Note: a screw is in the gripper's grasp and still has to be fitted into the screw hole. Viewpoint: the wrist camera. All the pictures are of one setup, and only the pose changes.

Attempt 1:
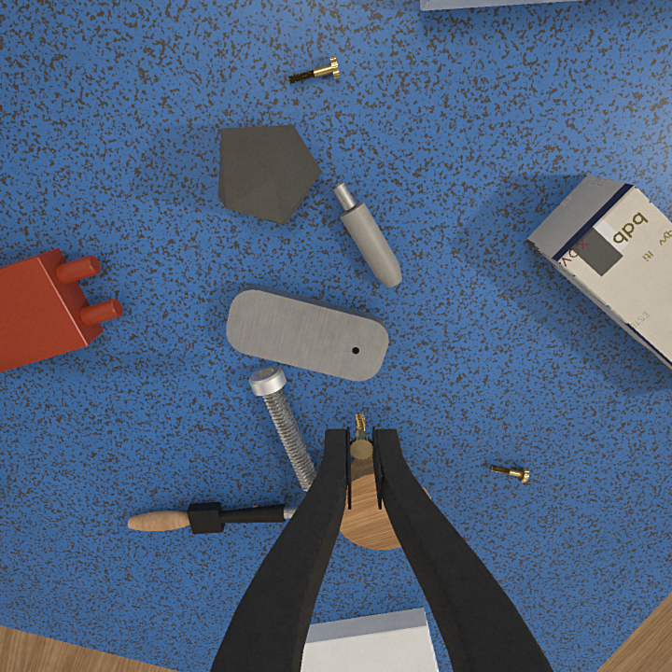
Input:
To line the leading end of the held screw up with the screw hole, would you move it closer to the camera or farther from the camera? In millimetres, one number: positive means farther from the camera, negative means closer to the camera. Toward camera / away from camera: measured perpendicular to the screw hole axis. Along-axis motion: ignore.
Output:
0
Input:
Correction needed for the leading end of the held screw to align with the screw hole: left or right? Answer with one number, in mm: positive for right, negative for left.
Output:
0

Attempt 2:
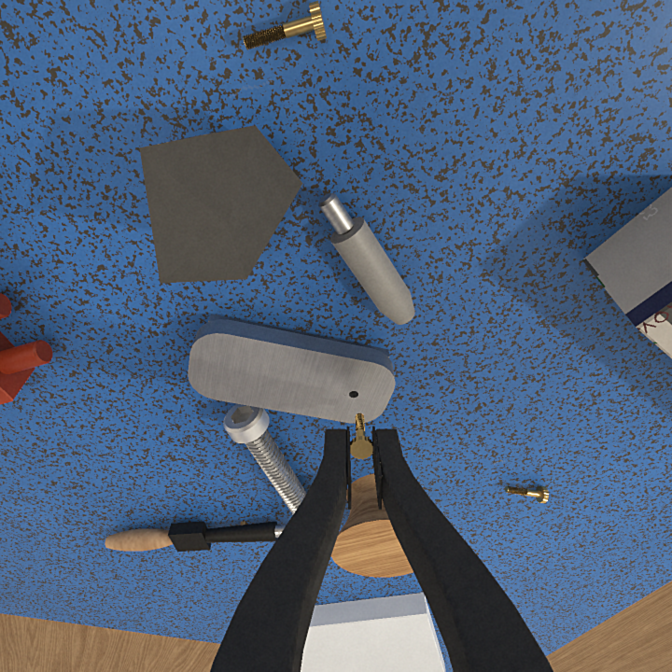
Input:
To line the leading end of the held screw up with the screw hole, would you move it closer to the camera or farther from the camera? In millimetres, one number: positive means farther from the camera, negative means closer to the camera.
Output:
-2
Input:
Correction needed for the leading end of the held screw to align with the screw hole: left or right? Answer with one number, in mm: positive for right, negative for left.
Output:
-2

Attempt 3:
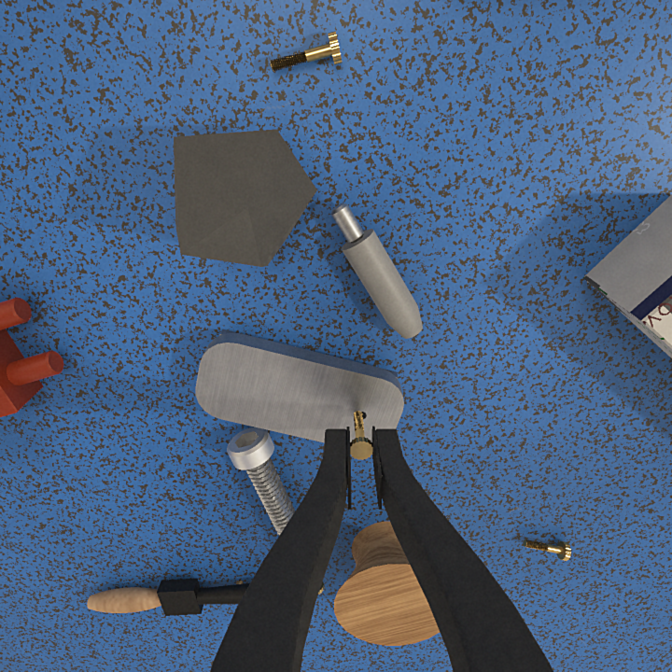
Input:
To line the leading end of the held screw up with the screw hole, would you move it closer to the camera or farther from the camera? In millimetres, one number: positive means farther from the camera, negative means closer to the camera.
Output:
2
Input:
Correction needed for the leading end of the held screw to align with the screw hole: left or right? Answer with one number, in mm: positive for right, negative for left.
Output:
1

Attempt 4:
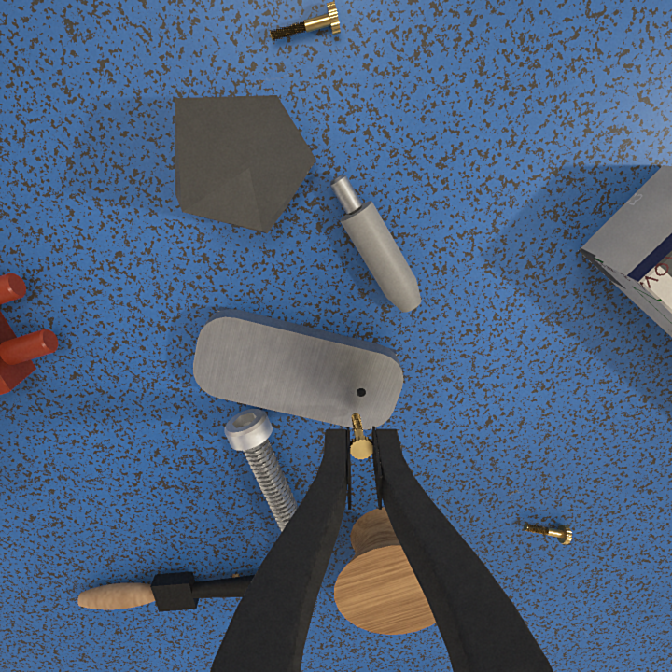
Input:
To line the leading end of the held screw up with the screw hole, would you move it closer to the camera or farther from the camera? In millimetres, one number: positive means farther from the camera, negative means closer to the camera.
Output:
-7
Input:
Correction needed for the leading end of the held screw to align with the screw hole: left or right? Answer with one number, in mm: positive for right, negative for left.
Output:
3

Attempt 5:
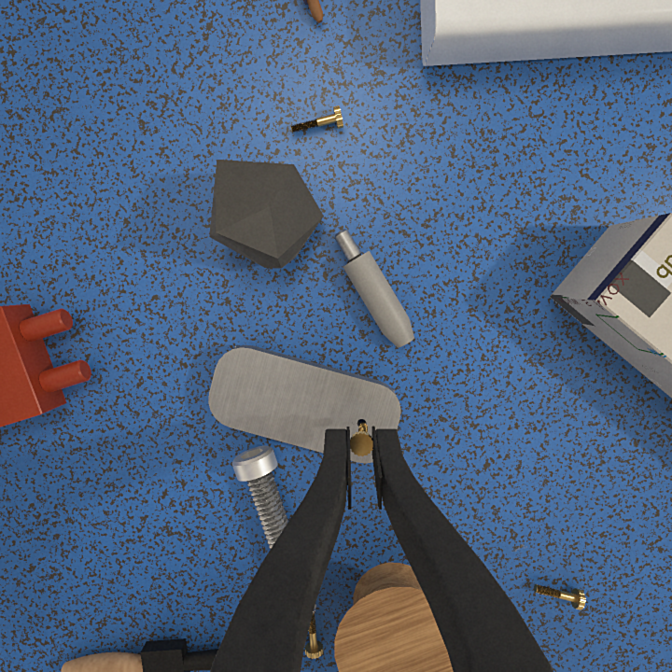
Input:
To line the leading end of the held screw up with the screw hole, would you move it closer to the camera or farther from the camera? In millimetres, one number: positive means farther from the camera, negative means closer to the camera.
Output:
2
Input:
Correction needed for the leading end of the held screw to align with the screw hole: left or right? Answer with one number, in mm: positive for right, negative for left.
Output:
0

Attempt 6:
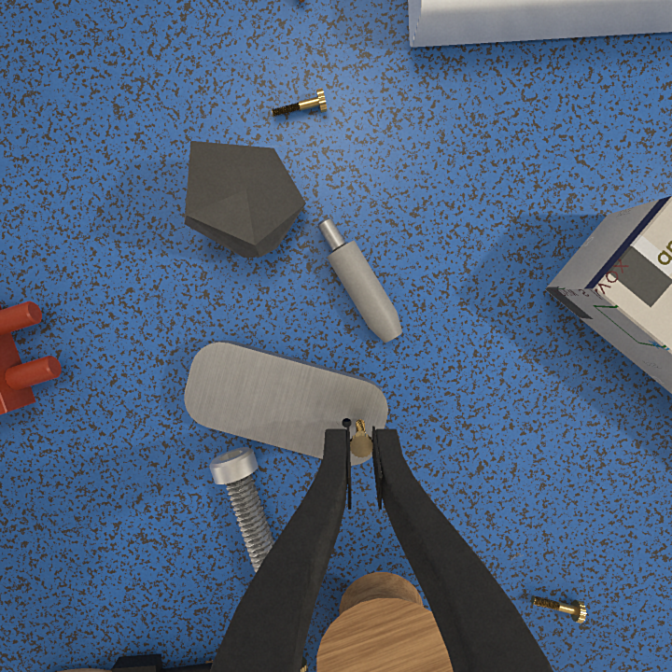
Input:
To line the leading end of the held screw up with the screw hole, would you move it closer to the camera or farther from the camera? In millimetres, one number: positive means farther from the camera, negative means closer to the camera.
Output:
0
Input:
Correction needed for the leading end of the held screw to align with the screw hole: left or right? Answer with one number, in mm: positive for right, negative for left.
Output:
-4

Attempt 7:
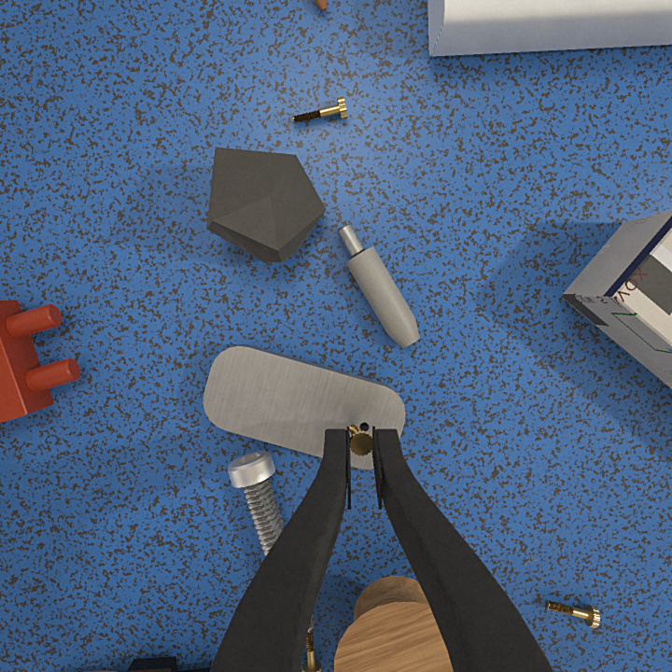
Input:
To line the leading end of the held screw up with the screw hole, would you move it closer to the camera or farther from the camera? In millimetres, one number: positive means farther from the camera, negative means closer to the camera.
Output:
1
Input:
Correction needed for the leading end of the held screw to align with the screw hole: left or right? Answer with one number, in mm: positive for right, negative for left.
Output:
4

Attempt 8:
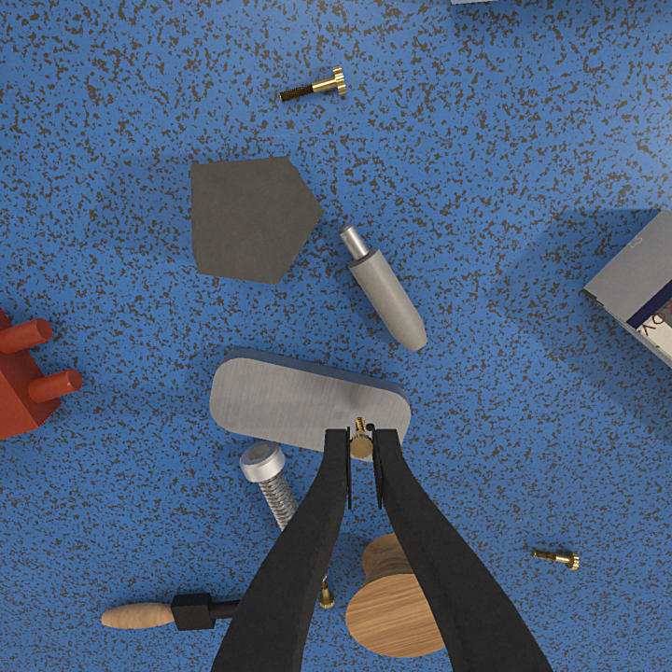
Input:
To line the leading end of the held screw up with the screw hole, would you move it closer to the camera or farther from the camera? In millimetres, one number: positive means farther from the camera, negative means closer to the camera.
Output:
6
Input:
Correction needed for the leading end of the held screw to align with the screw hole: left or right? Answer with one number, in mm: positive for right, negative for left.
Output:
3
